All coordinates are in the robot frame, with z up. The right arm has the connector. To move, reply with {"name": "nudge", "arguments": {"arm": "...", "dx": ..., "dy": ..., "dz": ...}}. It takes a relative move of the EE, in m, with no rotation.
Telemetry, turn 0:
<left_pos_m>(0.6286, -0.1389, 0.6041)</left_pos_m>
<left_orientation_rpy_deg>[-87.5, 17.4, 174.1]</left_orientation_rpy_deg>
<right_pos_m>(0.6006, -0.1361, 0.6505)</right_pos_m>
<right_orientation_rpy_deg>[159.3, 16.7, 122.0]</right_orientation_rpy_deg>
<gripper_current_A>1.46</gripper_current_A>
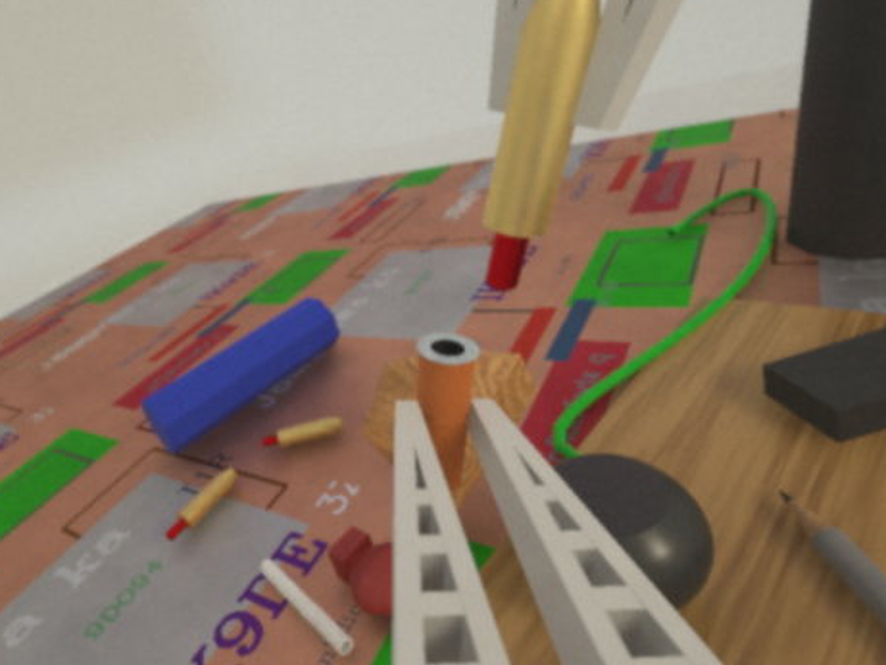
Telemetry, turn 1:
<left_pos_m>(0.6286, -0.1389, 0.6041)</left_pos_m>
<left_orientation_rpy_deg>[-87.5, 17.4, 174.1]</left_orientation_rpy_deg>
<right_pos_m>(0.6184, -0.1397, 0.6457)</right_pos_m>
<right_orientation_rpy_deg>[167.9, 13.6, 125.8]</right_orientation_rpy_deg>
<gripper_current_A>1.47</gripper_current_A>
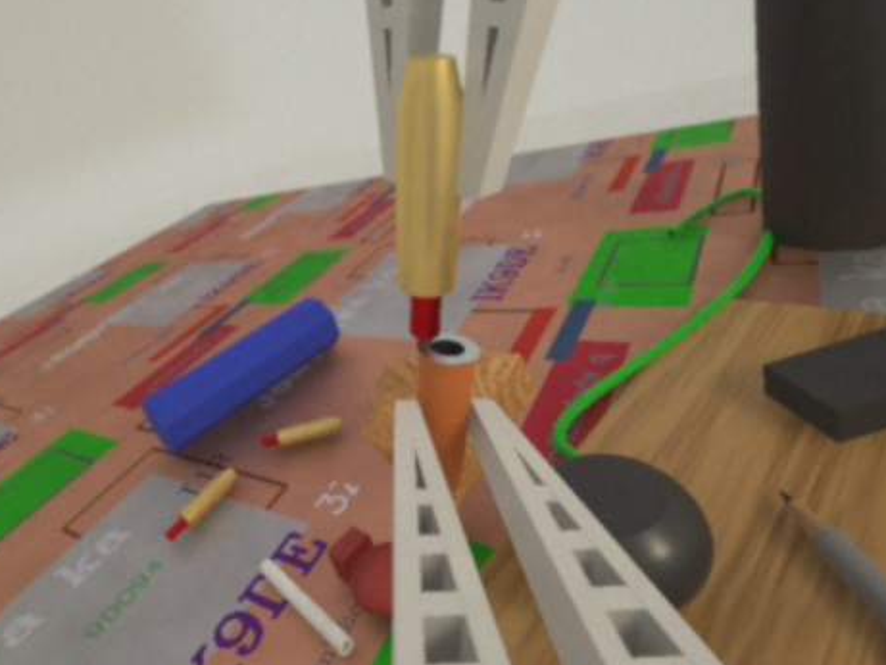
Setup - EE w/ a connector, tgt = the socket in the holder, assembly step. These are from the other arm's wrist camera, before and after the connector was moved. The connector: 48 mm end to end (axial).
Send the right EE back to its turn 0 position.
{"name": "nudge", "arguments": {"arm": "right", "dx": -0.0178, "dy": 0.0036, "dz": 0.0048}}
